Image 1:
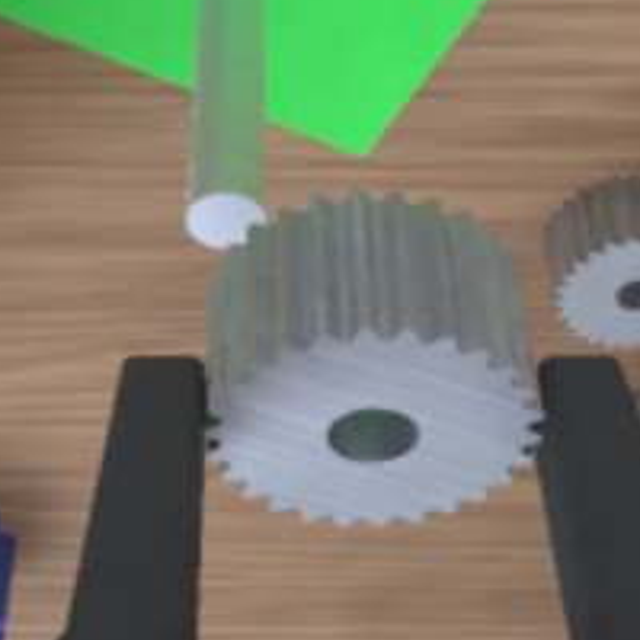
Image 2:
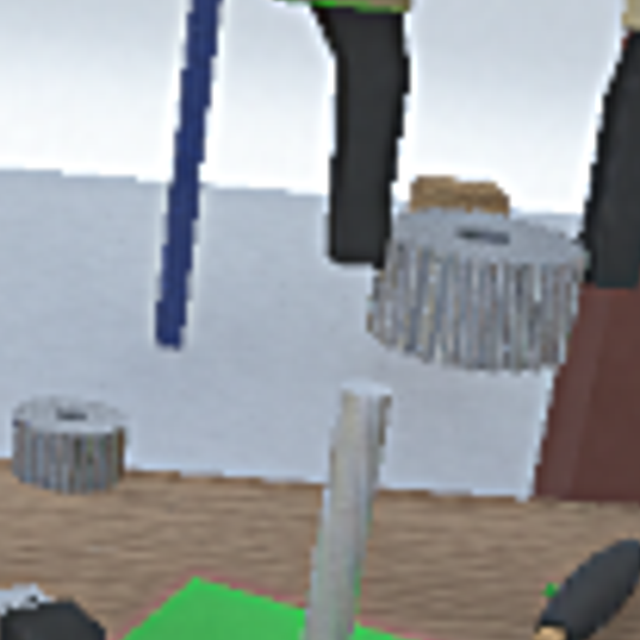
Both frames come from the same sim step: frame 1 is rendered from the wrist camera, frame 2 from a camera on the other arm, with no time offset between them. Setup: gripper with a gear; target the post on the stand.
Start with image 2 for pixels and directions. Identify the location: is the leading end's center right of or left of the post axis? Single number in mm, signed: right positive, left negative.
11.8
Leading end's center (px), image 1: (364, 297)
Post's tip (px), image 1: (226, 221)
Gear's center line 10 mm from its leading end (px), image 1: (370, 393)
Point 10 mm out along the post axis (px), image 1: (223, 306)
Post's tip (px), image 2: (366, 388)
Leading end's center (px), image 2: (465, 339)
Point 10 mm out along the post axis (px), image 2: (378, 316)
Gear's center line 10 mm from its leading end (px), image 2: (478, 266)
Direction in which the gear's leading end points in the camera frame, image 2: [-0.08, 0.90, 0.42]
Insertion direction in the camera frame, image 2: [-0.08, 0.91, 0.40]
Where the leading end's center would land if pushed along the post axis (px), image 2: (454, 397)
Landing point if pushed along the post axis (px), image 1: (359, 228)
